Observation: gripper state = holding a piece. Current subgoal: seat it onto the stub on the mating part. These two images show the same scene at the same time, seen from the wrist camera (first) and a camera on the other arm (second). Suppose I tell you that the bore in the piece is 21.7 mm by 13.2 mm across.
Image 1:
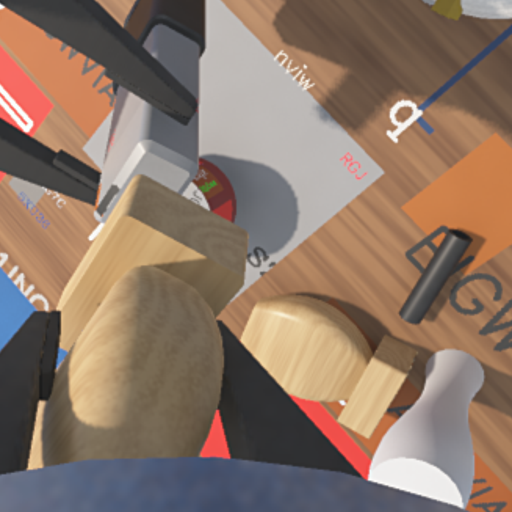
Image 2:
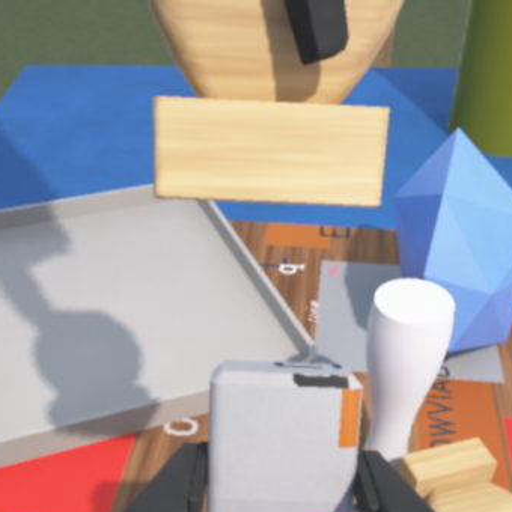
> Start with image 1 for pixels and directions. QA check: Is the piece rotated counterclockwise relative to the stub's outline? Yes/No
Yes
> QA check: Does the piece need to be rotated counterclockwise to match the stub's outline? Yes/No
No
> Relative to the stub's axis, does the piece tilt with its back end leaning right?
no
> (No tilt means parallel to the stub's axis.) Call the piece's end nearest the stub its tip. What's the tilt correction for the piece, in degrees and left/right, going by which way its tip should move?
6° left
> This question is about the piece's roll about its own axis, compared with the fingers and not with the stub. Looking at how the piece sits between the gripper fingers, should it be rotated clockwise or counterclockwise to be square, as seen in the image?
Counterclockwise
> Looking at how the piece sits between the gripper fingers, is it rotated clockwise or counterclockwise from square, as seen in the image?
Clockwise
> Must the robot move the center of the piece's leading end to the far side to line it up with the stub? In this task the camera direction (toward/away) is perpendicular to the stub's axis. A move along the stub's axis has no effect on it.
yes
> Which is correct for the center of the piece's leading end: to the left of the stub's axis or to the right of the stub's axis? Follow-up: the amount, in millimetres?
right, 2.2 mm
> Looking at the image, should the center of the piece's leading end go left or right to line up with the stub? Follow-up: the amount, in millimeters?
left, 2.2 mm
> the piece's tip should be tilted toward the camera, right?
yes
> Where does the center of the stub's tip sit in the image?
[144, 197]
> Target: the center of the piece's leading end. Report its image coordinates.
[150, 265]
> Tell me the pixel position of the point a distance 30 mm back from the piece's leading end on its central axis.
[112, 408]
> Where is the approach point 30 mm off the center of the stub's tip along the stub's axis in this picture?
[131, 311]
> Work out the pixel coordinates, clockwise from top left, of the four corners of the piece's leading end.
[137, 169], [252, 232], [161, 345], [61, 293]
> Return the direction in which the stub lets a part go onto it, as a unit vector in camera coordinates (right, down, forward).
[0.11, -0.66, 0.74]
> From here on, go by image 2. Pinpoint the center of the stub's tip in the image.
[285, 367]
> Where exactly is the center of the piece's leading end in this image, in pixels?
[264, 198]
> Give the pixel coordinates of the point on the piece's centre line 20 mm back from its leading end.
[271, 31]
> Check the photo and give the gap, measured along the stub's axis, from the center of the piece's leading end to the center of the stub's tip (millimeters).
22.8 mm
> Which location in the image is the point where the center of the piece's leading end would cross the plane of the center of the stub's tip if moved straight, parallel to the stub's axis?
[256, 365]
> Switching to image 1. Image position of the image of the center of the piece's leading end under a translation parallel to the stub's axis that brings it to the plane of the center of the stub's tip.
[157, 183]
